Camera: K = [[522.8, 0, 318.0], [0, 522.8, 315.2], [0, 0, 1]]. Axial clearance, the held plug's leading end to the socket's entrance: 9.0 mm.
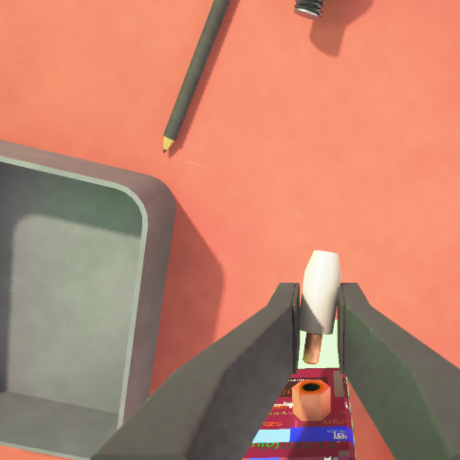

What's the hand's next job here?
Tilt the held plug's rear end 10° left and 12° closer to the camera, pivoting on its tip. Then push it straight in.

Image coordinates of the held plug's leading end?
(310, 363)

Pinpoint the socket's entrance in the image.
(311, 387)

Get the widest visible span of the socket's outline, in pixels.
18 px

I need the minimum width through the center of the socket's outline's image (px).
8 px

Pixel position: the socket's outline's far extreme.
(310, 383)

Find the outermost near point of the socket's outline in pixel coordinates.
(311, 391)

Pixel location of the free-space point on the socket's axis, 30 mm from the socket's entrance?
(308, 303)

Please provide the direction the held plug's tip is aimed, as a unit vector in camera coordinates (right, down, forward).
[-0.14, 0.98, 0.11]

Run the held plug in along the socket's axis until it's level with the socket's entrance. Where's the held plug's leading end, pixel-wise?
(311, 387)
